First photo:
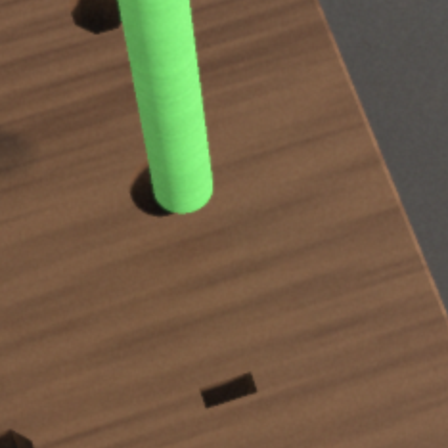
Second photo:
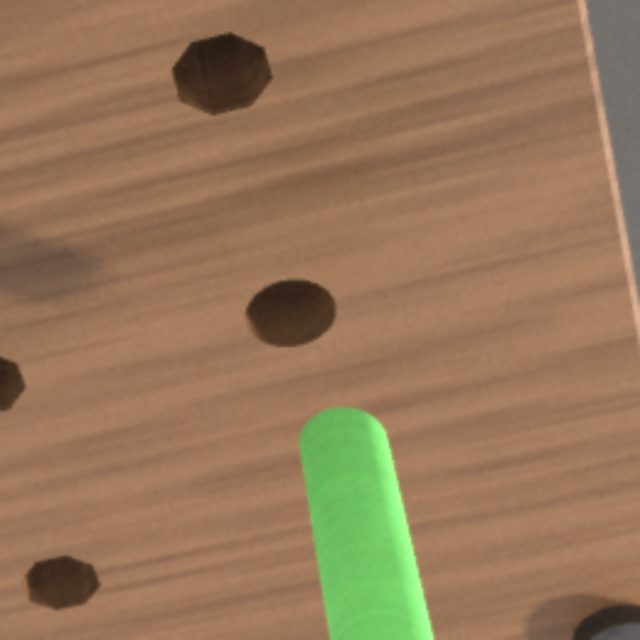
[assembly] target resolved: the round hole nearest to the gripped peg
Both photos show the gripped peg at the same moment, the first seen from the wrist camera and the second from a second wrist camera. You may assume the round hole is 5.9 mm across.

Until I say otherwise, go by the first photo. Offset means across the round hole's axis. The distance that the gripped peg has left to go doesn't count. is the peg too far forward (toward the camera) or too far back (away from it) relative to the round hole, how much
too far forward, 3 mm
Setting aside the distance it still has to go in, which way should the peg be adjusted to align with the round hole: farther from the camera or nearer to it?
Farther
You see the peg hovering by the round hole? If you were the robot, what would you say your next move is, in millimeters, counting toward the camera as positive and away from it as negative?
-3 mm
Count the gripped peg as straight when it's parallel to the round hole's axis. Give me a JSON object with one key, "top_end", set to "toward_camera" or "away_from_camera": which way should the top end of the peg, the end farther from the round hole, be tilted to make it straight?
{"top_end": "toward_camera"}
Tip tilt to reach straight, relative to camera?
11° away from the camera.
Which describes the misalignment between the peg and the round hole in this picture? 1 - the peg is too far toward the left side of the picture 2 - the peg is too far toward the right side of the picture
2
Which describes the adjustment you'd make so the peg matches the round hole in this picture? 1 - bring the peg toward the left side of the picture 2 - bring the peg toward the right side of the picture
1
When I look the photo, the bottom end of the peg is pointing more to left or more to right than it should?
right
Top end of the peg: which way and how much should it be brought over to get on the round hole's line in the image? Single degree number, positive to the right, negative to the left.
7°
